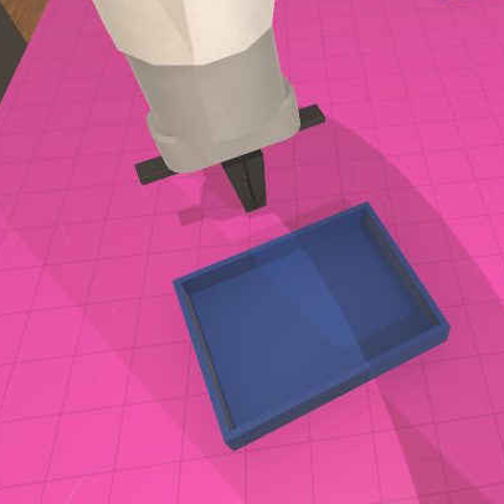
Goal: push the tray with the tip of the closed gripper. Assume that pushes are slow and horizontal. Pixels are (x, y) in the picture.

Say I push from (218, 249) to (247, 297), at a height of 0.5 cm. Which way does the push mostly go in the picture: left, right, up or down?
down

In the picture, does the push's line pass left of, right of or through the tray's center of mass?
Left of it

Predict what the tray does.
It slides, and turns counterclockwise by about 10° (seen from above).
